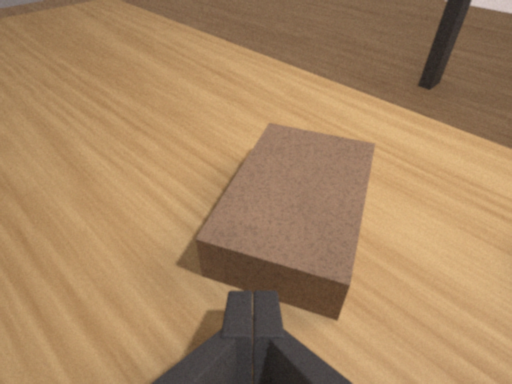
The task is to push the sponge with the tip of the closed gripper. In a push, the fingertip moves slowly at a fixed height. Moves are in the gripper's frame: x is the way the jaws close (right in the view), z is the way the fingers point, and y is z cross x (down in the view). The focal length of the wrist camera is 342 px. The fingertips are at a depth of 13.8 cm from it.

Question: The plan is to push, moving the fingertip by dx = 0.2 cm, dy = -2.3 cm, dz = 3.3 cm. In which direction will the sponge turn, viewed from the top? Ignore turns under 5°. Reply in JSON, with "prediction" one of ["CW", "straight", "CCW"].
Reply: {"prediction": "CW"}
